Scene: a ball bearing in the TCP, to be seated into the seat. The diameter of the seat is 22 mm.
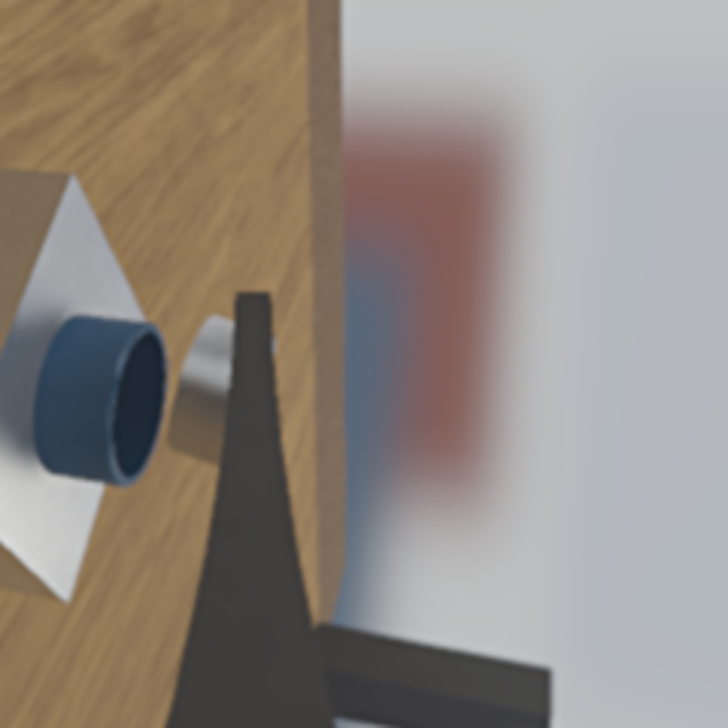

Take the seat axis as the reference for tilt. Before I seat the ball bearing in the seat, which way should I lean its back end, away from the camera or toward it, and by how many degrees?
Toward the camera, by 4.5 degrees.
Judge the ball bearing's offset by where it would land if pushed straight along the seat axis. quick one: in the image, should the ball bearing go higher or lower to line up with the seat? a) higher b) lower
b
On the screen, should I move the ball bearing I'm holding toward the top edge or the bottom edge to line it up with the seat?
bottom
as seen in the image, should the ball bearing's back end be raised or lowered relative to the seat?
it should be raised.
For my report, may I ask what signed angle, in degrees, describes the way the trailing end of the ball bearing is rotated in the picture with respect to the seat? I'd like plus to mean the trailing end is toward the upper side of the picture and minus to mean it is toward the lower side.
-10.2°
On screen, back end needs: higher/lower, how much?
Higher, 10.2°
